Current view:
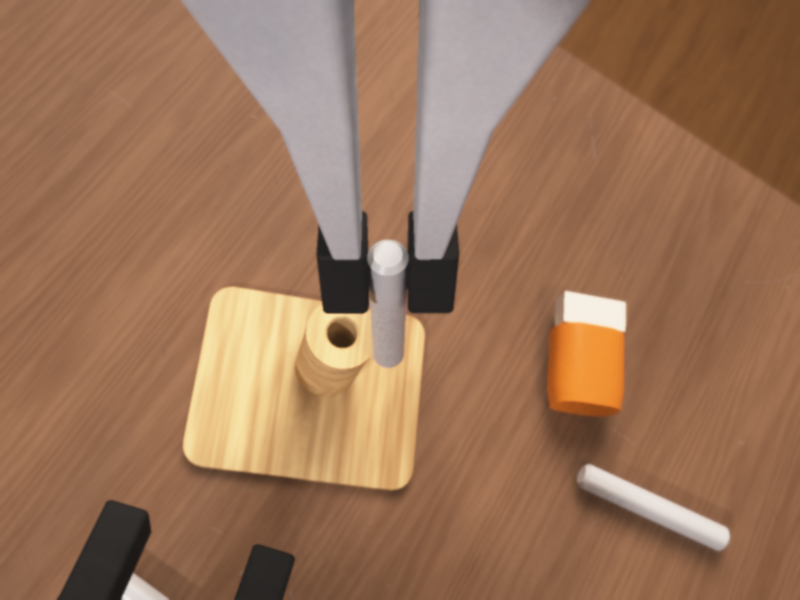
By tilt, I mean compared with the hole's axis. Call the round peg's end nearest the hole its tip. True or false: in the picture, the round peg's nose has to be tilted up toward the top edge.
True
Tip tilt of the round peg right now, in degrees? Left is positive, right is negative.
-11.2°
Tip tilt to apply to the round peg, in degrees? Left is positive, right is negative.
+11.2°
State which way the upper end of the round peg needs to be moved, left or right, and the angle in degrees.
Right, 11.2 degrees
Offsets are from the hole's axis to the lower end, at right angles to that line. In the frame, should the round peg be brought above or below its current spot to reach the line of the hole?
Above
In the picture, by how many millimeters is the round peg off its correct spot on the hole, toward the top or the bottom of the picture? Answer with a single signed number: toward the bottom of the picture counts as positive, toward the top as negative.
+7.5 mm
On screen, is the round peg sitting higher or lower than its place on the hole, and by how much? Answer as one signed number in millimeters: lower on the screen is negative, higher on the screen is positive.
-7.5 mm
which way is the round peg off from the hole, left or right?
right
